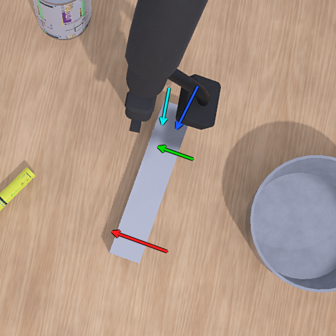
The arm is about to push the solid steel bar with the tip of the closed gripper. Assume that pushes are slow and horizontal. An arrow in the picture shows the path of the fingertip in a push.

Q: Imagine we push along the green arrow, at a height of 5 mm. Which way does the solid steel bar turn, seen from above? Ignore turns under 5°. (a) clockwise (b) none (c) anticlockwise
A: c

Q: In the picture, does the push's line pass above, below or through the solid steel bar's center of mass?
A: Above it

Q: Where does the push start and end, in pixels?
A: From (192, 159) to (158, 147)
